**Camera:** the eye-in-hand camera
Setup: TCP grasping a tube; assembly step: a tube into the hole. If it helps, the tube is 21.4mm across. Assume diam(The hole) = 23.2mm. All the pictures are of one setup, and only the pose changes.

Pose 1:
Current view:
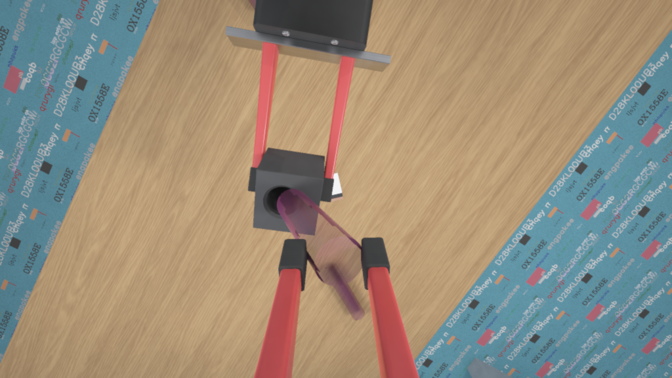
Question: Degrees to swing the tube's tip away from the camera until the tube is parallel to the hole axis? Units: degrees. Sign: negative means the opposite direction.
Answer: -19

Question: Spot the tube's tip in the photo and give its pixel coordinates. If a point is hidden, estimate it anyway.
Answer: [292, 203]

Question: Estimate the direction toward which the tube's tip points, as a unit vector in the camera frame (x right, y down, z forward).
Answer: [-0.32, -0.20, 0.93]

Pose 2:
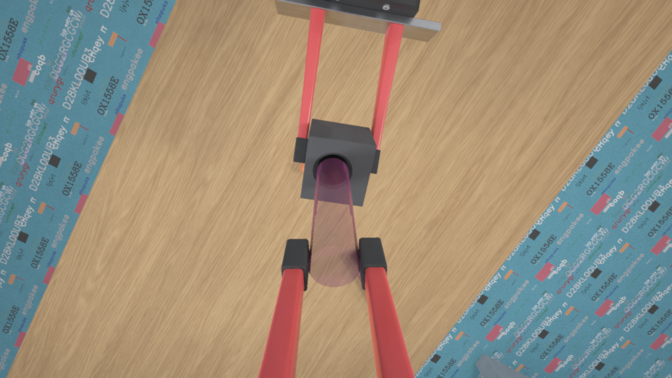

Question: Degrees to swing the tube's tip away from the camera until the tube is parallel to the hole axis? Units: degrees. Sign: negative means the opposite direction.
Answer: 0

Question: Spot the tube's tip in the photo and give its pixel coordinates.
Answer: [332, 172]

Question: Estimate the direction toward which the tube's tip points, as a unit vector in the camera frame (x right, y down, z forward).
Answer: [-0.02, -0.44, 0.90]
